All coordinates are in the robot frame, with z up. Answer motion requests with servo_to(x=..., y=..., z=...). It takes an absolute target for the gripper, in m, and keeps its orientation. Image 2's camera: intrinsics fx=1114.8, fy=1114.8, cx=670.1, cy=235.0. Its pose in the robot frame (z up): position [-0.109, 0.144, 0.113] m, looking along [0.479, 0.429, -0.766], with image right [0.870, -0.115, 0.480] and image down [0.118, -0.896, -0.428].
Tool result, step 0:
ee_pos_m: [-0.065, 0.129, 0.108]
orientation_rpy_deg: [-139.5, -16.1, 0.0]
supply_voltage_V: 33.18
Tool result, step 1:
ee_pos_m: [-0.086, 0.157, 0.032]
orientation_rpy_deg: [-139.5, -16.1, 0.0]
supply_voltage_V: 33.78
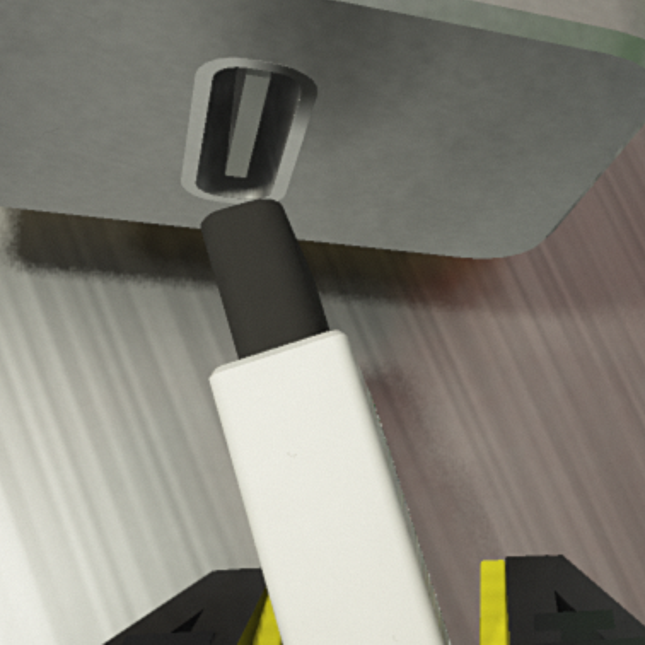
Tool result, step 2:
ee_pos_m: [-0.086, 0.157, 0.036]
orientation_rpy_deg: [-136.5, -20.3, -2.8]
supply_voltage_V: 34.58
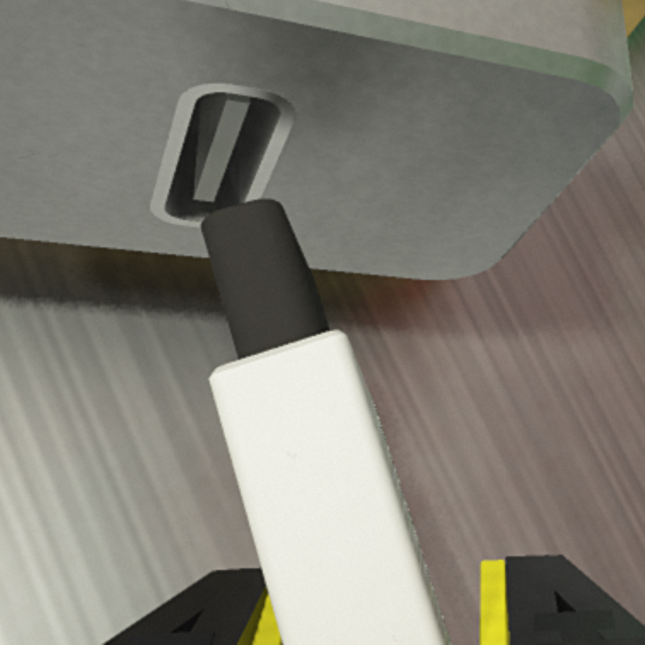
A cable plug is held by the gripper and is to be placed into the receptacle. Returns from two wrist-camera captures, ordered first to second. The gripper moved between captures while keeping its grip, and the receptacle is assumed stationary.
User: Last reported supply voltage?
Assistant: 34.58 V
